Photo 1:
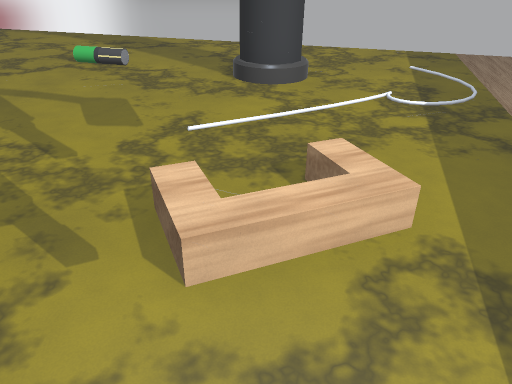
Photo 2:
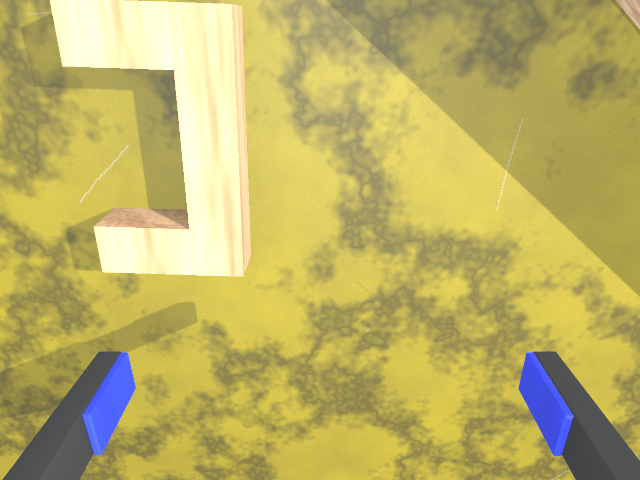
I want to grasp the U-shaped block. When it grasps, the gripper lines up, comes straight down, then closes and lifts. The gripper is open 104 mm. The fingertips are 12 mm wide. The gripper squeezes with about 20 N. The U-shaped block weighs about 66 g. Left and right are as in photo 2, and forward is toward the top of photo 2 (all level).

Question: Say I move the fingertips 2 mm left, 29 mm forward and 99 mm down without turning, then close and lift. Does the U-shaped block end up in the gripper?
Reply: No
